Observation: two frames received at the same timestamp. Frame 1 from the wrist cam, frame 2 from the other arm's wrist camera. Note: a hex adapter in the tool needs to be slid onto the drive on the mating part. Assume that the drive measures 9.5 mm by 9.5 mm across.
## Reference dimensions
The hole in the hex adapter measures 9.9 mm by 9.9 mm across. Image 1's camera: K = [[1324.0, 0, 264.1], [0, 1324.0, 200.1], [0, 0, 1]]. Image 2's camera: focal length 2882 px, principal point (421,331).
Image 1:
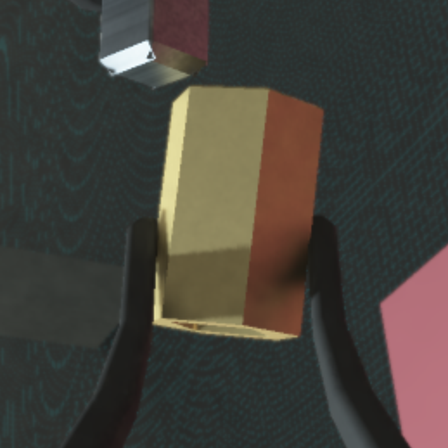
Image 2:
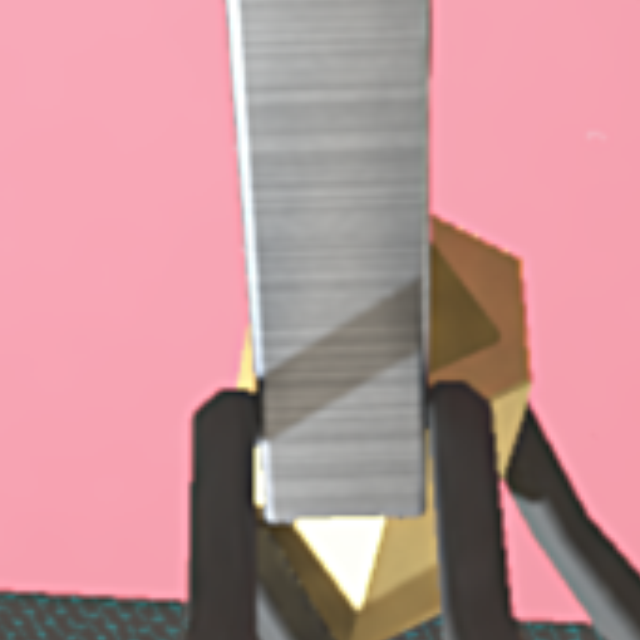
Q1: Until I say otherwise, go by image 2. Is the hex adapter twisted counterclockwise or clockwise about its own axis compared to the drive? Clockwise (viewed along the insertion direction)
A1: Clockwise
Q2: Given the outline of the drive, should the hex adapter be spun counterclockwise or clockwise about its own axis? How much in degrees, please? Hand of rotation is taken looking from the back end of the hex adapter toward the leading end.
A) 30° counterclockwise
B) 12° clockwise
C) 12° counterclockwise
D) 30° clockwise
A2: A
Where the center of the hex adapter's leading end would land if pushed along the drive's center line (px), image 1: (247,94)
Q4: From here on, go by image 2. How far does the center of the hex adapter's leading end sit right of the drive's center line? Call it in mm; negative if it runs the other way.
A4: +3.4
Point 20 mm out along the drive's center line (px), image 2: (349,631)
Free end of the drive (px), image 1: (153,74)
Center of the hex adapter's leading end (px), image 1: (247,104)
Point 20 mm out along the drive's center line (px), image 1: (147,238)
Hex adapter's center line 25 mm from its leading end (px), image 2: (345,519)
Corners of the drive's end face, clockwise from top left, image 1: (106,73), (150,56), (199,75), (156,91)
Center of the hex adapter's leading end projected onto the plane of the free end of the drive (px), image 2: (397,297)
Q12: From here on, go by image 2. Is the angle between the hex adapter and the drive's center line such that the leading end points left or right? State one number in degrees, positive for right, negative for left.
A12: +8
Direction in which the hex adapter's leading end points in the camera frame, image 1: [0.11, -0.98, 0.18]
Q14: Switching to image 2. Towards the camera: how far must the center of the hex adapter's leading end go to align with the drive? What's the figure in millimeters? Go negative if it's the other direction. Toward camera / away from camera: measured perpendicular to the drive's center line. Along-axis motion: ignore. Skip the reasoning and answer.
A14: +12.3
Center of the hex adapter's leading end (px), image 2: (397,310)
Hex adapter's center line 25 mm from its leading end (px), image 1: (224,306)
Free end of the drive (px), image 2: (343,466)
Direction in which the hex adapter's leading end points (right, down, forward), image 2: [0.15, -0.57, -0.81]
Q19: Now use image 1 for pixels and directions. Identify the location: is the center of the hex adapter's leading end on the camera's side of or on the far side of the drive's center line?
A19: Far side
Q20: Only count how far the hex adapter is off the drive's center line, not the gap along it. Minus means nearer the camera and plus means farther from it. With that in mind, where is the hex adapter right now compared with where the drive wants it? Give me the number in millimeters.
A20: +5.6 mm
